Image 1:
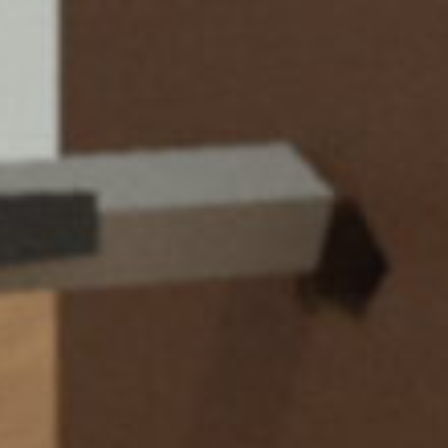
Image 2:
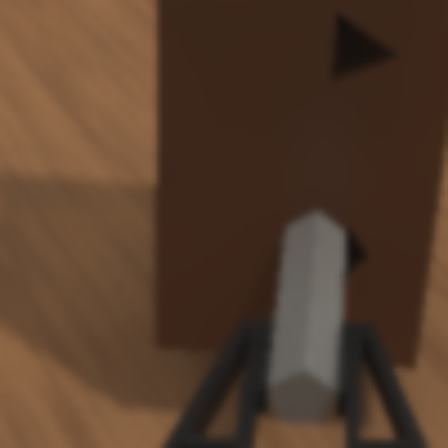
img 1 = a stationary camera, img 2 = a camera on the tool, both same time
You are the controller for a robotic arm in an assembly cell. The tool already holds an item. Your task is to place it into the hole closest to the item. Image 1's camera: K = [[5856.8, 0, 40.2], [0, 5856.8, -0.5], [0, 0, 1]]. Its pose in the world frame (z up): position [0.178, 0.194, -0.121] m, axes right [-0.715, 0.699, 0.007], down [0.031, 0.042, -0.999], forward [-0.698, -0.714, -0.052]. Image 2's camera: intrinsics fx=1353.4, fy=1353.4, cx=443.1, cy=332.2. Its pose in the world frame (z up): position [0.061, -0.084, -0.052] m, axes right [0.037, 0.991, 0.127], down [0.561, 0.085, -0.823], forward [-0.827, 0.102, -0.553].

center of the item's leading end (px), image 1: (286, 212)
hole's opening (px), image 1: (335, 263)
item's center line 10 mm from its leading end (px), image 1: (185, 219)
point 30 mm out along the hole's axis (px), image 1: (24, 292)
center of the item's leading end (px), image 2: (315, 237)
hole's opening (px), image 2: (336, 254)
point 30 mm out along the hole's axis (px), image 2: (329, 367)
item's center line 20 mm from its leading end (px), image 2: (309, 308)
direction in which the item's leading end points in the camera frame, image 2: [-0.04, -0.55, 0.83]
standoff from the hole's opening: 1 mm
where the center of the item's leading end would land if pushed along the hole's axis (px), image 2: (315, 233)
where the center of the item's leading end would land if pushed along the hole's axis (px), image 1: (300, 210)
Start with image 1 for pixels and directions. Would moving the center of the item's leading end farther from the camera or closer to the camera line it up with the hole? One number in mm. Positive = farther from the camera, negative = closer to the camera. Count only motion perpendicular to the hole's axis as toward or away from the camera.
-3
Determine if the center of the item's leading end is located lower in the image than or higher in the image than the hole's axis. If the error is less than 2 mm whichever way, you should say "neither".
higher
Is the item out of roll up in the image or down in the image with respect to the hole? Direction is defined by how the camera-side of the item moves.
up
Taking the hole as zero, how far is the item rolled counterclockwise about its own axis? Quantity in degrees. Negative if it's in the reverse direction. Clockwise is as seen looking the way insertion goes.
18
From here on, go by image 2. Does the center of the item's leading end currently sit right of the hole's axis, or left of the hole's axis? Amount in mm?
3 mm left
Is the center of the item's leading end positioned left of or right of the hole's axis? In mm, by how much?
3 mm left
